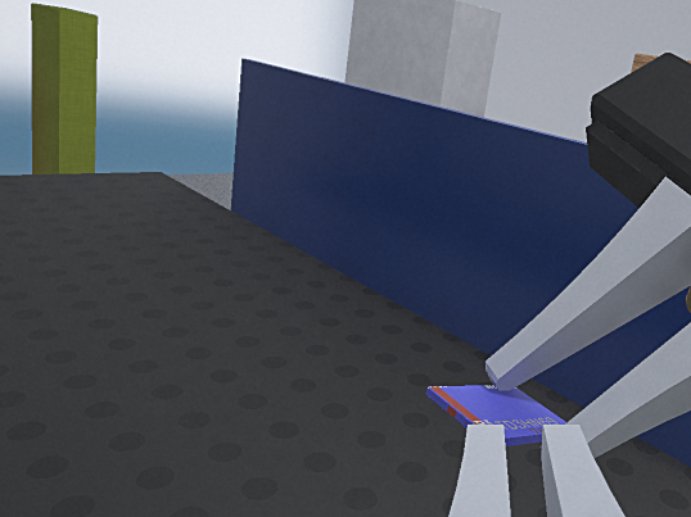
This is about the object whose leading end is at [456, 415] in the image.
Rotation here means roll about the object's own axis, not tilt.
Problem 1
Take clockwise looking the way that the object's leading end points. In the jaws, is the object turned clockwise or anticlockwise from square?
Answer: Clockwise
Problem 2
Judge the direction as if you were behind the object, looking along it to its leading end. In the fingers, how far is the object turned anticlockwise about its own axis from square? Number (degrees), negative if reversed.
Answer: -19
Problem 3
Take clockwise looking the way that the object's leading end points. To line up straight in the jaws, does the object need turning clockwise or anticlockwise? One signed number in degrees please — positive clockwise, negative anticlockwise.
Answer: -19
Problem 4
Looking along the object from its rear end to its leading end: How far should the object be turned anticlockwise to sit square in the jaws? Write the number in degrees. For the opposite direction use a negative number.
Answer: 19
